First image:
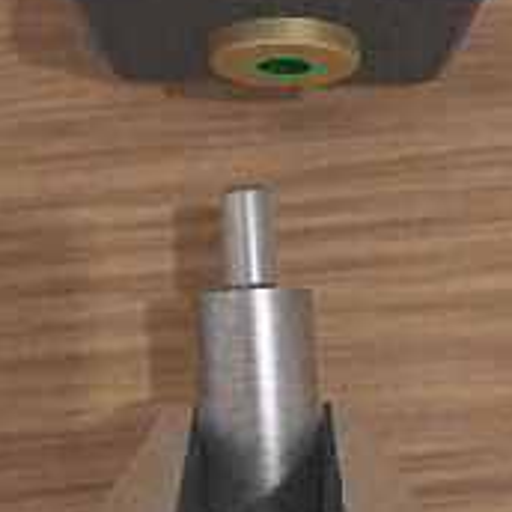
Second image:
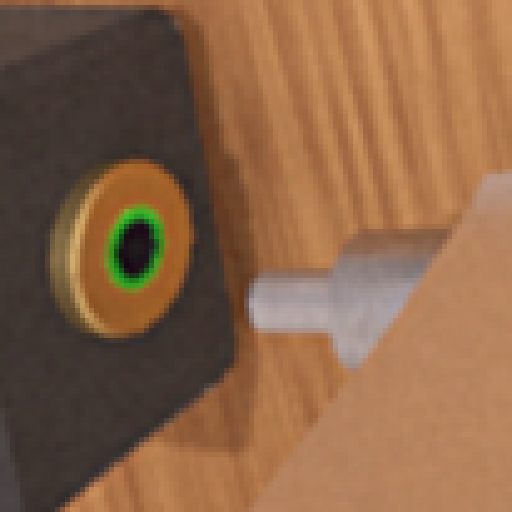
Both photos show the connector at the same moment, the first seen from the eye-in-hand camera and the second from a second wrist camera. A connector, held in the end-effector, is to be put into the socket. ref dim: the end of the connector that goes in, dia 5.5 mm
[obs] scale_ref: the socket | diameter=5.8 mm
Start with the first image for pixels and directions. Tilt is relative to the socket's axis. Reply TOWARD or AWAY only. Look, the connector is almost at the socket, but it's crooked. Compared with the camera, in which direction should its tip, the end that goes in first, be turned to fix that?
AWAY
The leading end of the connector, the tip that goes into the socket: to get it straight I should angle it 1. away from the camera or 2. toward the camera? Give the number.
1
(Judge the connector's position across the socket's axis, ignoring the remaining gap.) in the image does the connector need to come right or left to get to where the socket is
right
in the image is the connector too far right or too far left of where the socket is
too far left
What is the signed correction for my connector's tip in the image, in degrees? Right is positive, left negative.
4°
